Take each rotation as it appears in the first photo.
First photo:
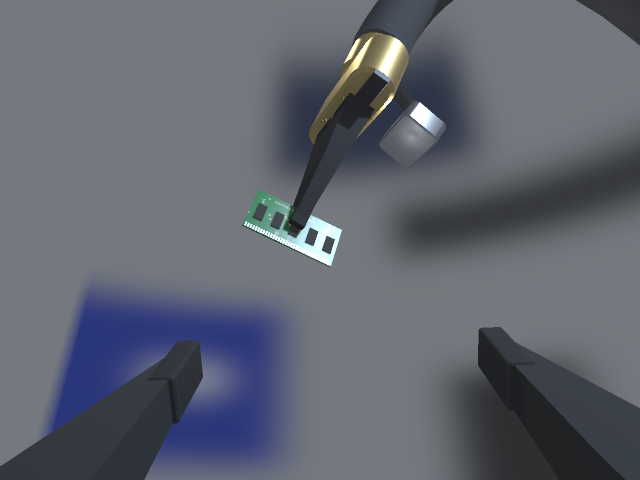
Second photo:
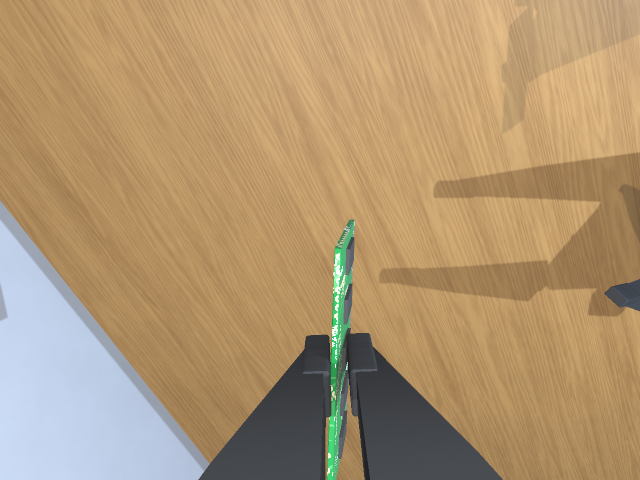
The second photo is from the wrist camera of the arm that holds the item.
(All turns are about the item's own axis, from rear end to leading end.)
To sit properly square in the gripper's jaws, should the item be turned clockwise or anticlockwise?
Clockwise
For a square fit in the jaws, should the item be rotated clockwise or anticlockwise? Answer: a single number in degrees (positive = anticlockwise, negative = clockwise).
-5
